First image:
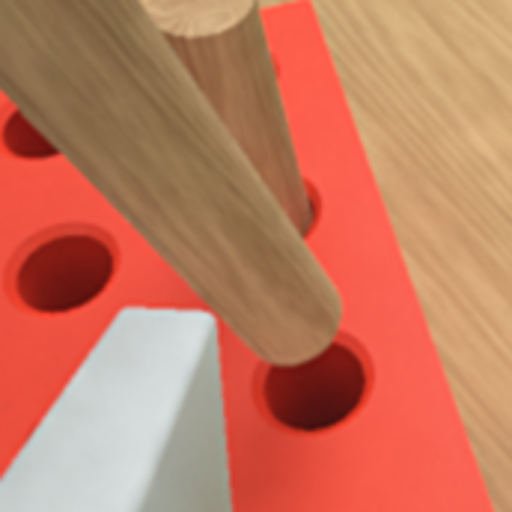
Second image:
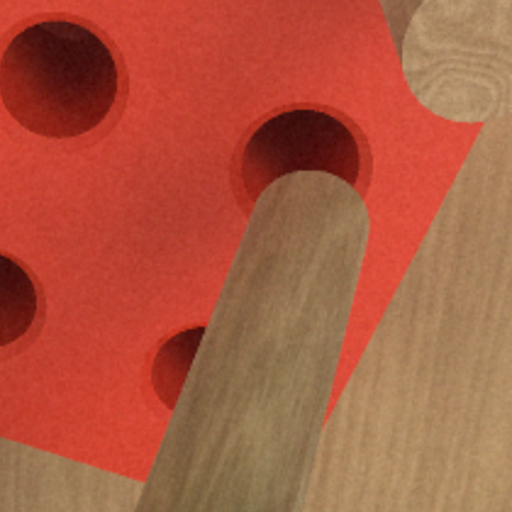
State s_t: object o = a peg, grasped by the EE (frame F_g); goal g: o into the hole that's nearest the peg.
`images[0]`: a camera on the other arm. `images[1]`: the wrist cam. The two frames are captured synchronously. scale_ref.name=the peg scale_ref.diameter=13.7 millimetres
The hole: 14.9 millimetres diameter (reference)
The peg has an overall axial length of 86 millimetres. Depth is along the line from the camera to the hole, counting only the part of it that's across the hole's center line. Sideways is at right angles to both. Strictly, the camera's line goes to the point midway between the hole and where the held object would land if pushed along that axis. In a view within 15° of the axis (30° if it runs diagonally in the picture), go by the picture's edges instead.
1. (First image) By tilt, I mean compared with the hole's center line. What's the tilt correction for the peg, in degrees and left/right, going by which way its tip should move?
10° left

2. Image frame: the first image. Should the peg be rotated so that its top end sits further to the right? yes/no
yes

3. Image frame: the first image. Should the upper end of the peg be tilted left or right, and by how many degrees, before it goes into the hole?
Right, 10 degrees

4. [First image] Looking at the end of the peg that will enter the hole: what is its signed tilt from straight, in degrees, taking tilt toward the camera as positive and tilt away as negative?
-4°
